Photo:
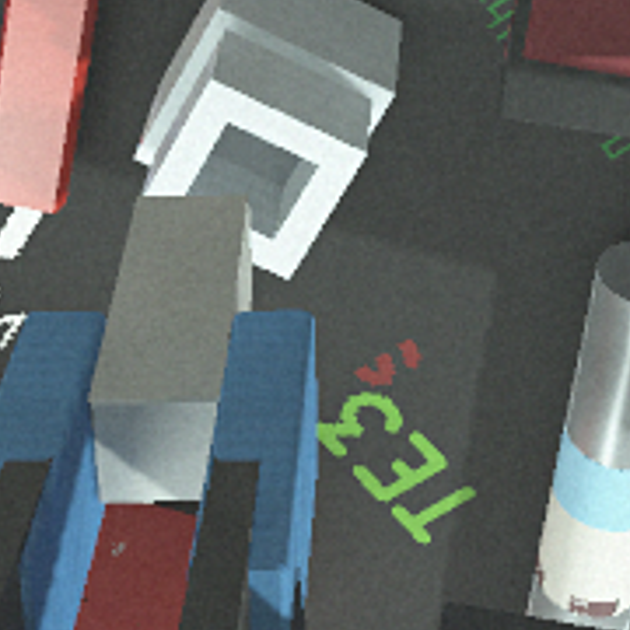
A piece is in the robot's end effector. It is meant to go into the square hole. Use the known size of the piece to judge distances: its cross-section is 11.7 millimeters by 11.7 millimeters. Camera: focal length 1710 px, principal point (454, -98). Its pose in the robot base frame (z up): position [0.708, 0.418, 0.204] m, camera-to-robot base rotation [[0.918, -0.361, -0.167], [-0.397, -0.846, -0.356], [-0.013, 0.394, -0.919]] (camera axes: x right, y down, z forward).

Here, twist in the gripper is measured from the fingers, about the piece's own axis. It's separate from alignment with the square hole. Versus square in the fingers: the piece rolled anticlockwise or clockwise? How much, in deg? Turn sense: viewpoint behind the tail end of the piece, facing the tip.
0°
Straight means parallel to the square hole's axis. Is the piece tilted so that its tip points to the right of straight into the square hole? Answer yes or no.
no
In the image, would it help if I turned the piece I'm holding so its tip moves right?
Yes
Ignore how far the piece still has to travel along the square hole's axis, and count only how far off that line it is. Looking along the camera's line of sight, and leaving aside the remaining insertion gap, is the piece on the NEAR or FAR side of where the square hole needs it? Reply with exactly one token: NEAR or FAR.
NEAR
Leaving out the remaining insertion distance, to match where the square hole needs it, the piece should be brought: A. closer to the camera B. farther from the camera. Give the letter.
B
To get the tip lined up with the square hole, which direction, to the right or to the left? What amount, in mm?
4.4 mm right
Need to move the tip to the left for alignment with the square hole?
no
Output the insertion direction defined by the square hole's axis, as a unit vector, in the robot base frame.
[0.00, 0.00, -1.00]
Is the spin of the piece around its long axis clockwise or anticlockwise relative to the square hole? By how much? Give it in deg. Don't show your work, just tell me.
28° anticlockwise
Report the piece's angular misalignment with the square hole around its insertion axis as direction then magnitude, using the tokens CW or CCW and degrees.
CCW 28
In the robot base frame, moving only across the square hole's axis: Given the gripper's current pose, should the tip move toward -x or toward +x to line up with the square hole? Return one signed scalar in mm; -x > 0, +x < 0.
-1.3
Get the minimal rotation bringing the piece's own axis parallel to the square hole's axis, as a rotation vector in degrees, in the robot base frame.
[-1, -2, 0]
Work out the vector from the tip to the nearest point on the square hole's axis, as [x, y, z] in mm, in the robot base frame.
[1.3, -5.4, 0.0]
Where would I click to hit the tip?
(196, 240)
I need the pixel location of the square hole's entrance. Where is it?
(250, 181)
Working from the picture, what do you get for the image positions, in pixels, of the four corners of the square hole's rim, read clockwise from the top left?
(227, 121), (319, 165), (273, 240), (182, 198)
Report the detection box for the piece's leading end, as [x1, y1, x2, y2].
[137, 193, 253, 286]
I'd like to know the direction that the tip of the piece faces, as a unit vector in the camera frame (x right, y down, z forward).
[-0.04, -0.40, 0.92]
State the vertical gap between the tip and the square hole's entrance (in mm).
18.5
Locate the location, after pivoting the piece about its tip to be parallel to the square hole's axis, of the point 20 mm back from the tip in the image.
(164, 359)
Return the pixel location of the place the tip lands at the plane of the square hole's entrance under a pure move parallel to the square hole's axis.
(220, 149)
